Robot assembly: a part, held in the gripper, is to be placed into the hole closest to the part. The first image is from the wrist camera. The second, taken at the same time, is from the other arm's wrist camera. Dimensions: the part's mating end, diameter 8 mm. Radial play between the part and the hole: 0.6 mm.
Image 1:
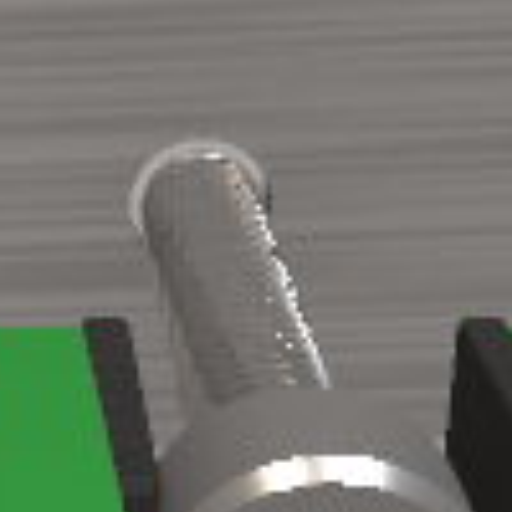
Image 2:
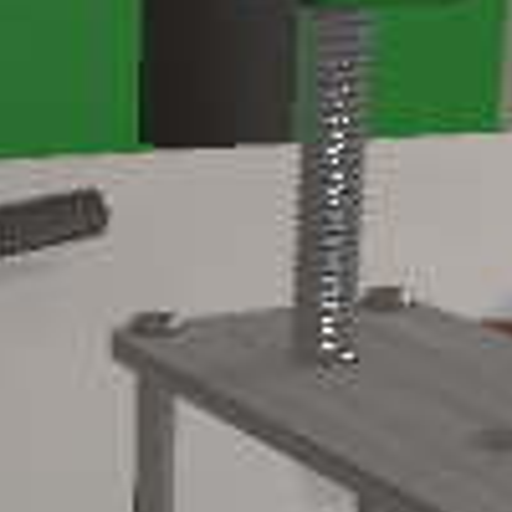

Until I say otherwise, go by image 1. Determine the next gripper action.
It's lined up and straight, so slide it straight in.
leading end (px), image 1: (199, 206)
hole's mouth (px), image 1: (200, 207)
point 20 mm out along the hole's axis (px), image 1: (238, 328)
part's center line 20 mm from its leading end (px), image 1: (235, 325)
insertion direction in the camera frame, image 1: [0.00, -0.39, 0.92]
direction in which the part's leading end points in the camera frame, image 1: [0.01, -0.38, 0.92]
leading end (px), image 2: (322, 355)
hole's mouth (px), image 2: (321, 357)
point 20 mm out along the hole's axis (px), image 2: (329, 182)
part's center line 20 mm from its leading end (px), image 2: (330, 180)
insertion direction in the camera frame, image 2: [0.03, 0.91, 0.41]
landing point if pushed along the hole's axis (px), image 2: (322, 357)
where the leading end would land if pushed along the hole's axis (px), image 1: (199, 205)
